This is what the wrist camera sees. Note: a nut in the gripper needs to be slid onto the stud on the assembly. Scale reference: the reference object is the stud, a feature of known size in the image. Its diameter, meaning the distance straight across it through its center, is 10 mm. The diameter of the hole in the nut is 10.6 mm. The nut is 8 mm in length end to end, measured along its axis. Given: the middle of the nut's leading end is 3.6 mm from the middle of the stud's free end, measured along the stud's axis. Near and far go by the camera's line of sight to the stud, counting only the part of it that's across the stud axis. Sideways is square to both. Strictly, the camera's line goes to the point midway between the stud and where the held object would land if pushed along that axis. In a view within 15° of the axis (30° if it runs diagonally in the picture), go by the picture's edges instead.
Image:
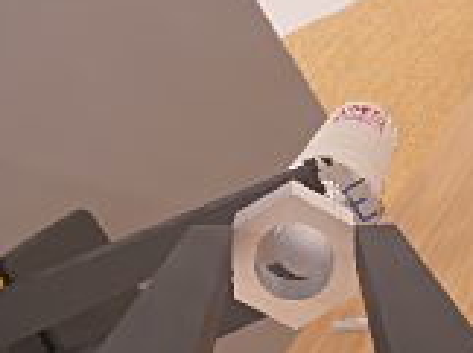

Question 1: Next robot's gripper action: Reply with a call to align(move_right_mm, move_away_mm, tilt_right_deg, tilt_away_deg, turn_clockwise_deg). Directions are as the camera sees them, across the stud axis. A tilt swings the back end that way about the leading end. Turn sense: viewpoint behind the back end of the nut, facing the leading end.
align(1.6, 0.6, -7, 4, 0)
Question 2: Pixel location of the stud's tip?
[306, 245]
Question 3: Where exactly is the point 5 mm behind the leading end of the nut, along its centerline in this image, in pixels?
[294, 254]
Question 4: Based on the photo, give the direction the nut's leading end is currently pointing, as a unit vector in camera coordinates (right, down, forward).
[0.04, -0.17, 0.98]
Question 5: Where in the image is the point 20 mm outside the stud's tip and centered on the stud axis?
[283, 291]
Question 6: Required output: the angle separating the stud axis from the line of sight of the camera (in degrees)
18 deg
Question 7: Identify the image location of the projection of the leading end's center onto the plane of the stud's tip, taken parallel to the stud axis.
[298, 237]
